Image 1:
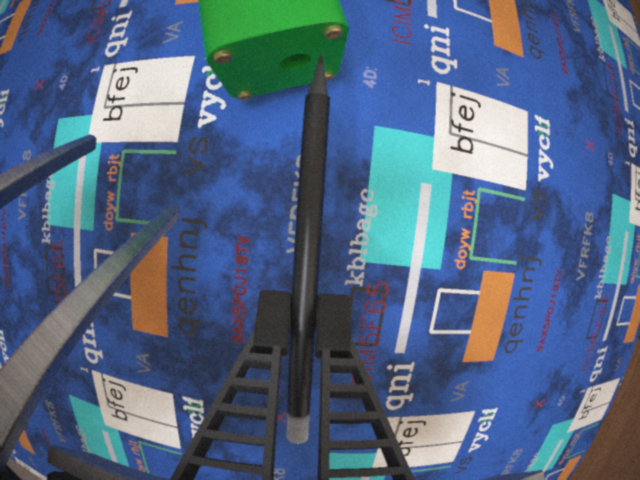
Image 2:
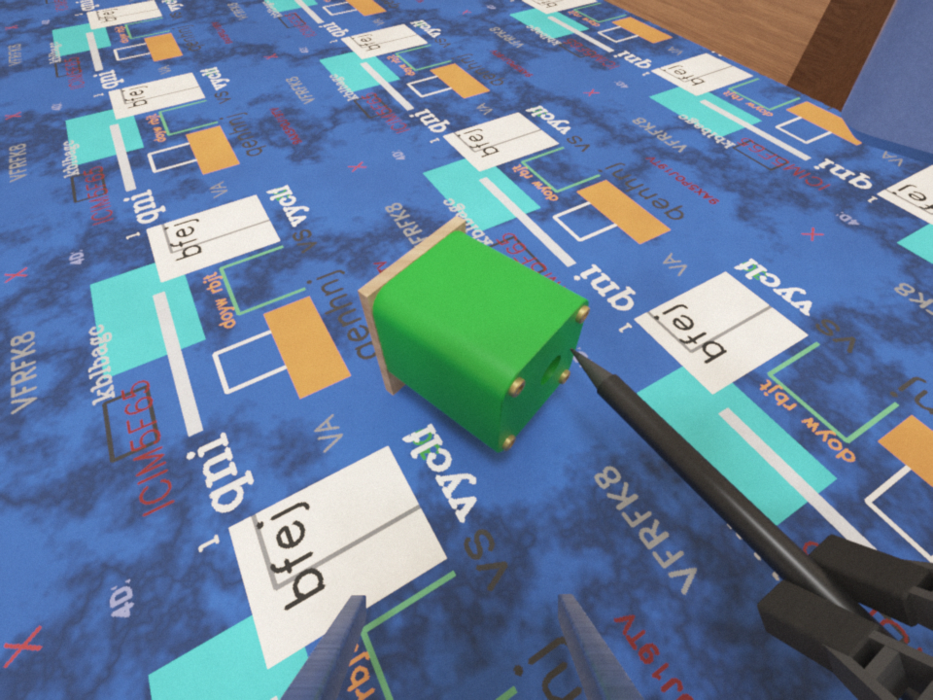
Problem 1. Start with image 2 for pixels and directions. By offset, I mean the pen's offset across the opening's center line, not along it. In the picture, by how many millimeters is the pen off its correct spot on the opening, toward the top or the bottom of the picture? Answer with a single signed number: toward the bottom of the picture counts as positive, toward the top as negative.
-9.0 mm
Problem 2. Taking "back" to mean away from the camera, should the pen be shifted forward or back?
forward
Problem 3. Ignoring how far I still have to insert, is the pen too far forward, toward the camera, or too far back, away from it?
It's too far back.
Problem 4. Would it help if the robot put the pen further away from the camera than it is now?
No
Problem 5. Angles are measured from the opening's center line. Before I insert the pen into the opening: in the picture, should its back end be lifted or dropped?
Lifted
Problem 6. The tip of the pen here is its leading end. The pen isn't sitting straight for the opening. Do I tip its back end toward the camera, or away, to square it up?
Away
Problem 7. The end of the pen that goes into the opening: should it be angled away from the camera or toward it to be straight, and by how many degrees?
Toward the camera, 12.0°
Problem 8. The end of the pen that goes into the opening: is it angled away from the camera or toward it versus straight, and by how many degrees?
Away from the camera, 12.0°
